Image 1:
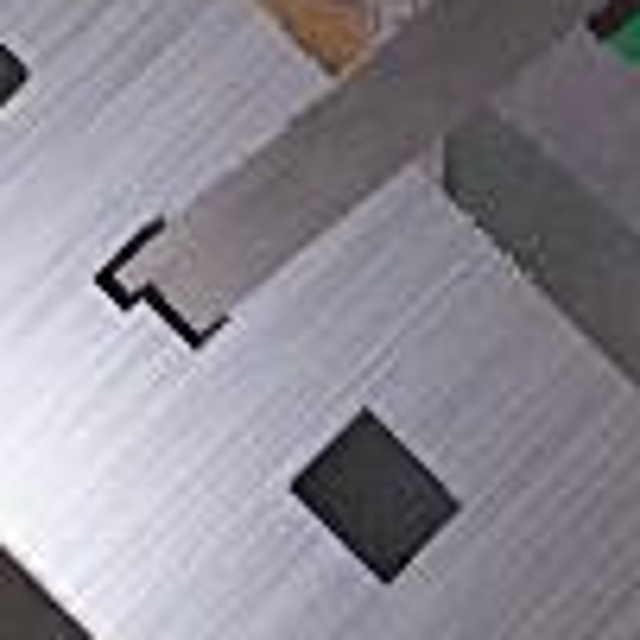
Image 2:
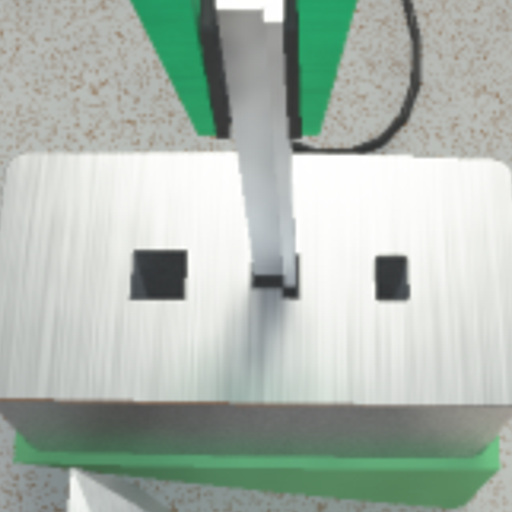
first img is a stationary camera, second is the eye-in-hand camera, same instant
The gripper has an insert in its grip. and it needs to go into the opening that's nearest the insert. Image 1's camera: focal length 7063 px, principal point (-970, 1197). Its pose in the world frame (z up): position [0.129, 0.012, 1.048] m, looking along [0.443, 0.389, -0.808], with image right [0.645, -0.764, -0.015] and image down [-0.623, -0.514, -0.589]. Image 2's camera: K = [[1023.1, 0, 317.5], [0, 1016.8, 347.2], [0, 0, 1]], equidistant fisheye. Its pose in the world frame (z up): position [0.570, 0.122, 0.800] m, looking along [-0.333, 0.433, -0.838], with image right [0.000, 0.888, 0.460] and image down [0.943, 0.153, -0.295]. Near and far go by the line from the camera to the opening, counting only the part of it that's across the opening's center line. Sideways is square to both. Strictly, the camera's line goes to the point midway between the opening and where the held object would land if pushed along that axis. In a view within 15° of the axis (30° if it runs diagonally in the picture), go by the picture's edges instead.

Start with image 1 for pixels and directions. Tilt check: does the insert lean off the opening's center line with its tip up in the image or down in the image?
up
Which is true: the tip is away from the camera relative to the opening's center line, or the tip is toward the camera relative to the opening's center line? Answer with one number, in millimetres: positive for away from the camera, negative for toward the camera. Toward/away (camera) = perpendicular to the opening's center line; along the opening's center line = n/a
-1
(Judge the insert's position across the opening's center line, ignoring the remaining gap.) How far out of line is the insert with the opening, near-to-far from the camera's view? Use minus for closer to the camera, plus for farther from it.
-1 mm
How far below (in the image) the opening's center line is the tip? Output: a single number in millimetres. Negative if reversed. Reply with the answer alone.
0
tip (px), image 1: (177, 283)
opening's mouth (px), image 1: (171, 288)
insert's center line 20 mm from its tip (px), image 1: (301, 179)
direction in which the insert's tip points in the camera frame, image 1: [-0.34, 0.29, 0.90]
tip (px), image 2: (275, 266)
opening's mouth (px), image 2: (275, 275)
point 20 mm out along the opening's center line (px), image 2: (275, 233)
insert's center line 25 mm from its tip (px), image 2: (269, 210)
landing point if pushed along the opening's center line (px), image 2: (275, 271)
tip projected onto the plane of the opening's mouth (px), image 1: (164, 295)
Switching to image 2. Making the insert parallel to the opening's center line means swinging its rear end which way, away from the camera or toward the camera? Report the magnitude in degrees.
0 degrees
